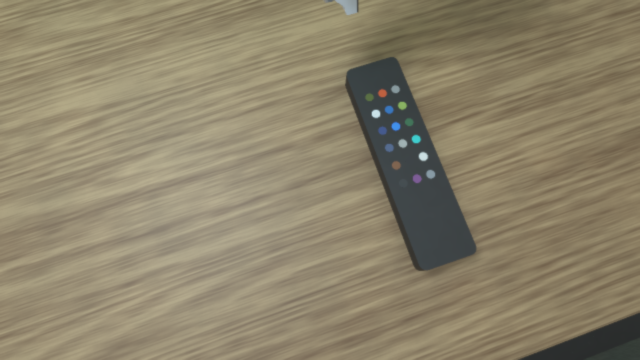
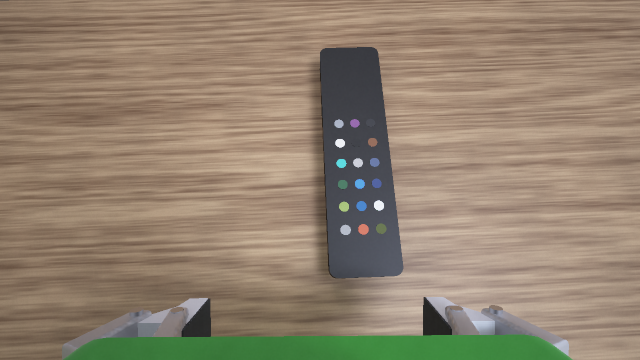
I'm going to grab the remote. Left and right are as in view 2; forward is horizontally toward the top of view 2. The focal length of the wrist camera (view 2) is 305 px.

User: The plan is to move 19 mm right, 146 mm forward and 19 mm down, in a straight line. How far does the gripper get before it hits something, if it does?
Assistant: All the way

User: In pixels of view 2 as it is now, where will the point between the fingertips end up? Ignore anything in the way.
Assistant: (346, 67)

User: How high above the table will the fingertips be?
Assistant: 61 mm

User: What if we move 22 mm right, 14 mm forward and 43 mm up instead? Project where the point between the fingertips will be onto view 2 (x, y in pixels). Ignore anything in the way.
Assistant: (386, 287)

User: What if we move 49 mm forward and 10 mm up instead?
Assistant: (317, 202)
